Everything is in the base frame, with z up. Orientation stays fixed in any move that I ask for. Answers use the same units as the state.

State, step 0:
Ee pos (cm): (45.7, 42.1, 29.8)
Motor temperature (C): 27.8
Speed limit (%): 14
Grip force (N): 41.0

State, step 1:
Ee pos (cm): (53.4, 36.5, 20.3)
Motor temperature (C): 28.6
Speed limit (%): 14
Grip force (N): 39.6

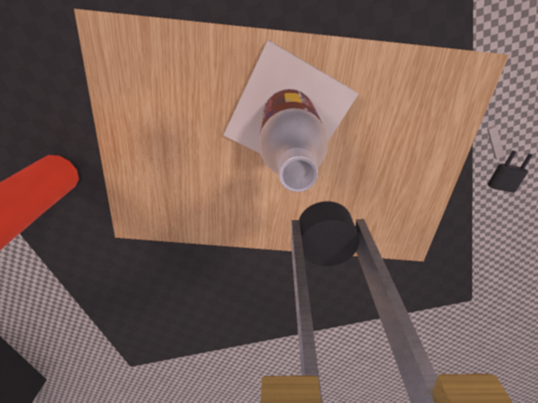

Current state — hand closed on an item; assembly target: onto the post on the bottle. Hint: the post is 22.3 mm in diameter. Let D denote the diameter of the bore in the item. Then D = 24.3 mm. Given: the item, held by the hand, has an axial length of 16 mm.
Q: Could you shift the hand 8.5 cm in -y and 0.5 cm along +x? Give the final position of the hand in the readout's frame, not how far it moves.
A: (53.9, 28.0, 20.3)
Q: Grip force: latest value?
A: 39.6 N
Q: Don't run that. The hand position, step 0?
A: (45.7, 42.1, 29.8)
